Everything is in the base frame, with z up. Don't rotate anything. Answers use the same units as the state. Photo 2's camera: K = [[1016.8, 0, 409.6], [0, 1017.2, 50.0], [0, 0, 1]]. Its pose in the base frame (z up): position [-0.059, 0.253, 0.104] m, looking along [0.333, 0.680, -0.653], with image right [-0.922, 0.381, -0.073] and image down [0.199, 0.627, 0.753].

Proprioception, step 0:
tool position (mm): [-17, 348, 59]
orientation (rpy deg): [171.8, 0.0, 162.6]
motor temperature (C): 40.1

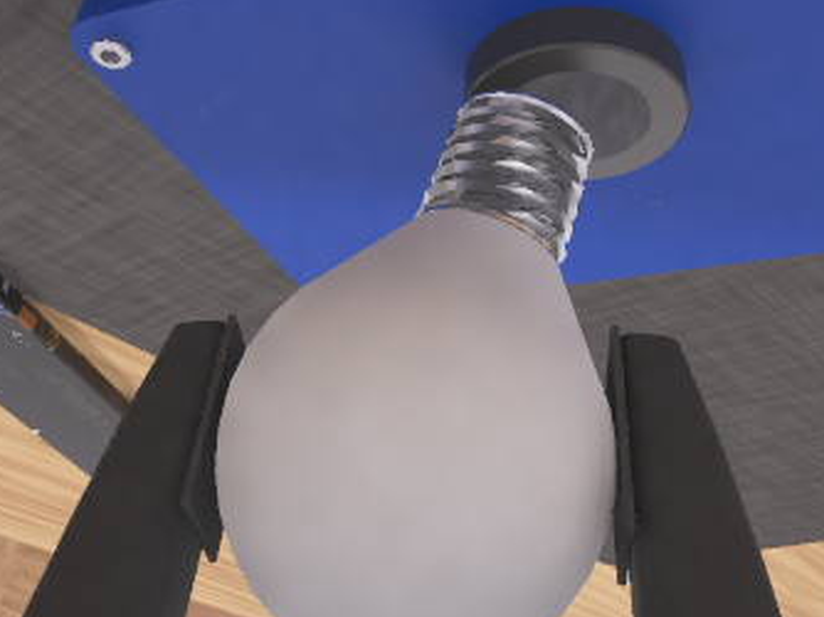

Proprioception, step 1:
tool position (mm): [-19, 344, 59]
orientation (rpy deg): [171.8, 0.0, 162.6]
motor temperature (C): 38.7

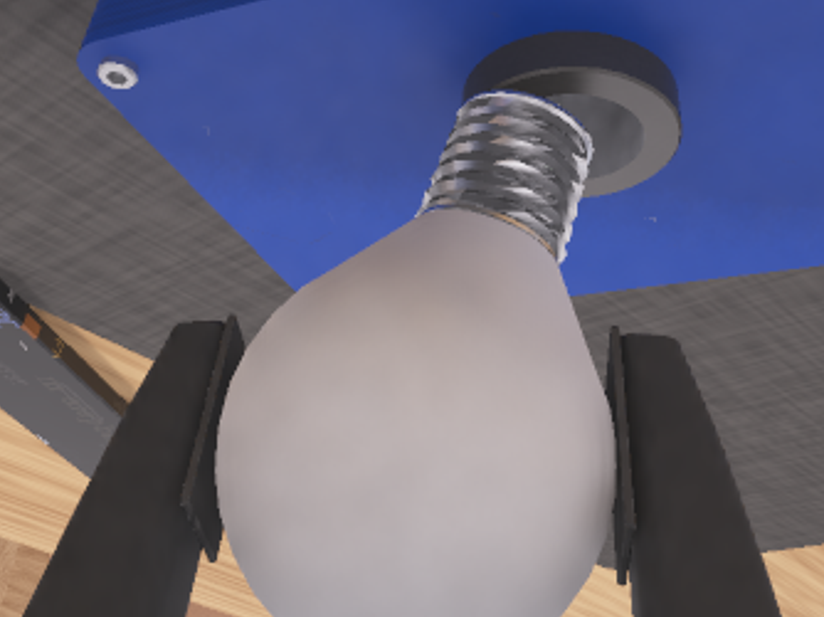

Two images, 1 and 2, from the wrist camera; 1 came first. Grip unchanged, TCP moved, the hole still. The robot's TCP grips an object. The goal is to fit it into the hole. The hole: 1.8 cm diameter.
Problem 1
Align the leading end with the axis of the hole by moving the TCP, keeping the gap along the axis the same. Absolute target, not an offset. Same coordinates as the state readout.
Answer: [-23, 350, 59]
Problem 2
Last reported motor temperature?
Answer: 38.7 C
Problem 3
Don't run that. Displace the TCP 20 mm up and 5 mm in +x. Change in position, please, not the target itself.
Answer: [5, 0, 20]
